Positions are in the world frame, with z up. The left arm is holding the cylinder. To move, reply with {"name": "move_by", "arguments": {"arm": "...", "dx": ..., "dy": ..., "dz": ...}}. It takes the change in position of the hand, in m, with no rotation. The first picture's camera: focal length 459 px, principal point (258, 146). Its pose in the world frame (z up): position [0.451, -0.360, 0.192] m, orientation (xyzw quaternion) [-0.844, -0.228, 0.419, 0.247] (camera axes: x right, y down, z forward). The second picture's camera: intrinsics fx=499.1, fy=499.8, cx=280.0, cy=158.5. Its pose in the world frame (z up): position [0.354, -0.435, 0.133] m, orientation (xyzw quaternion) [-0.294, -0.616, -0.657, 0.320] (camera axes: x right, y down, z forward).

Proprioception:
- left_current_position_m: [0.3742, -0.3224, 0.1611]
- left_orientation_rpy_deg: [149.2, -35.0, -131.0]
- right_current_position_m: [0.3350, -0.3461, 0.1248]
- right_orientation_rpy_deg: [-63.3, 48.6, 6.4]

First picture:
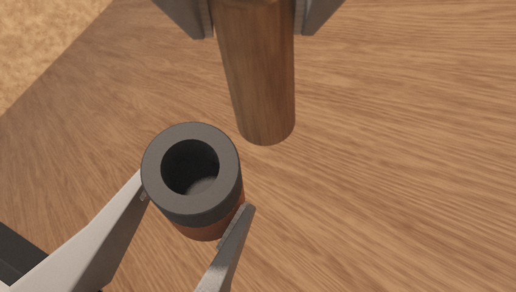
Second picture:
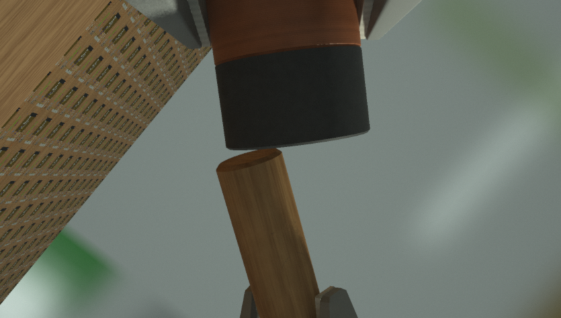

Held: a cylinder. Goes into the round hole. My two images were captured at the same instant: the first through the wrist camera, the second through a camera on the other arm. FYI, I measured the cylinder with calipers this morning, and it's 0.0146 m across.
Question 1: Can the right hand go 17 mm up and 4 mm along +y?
{"name": "move_by", "arguments": {"arm": "right", "dx": 0.0000, "dy": 0.0040, "dz": 0.0170}}
